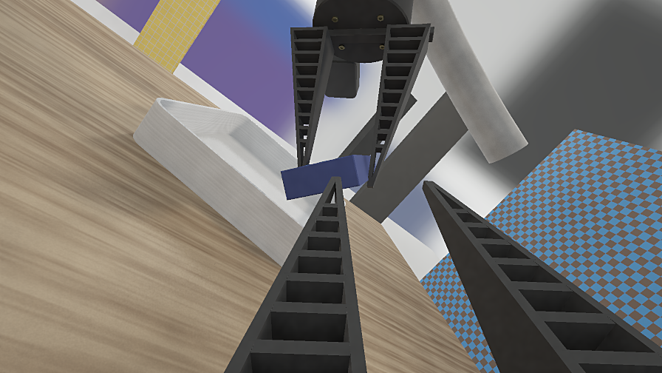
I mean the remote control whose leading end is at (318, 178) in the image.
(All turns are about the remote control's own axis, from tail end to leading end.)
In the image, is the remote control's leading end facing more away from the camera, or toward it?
toward
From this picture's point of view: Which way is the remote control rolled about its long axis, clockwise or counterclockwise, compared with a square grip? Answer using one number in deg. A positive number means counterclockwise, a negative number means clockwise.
+17
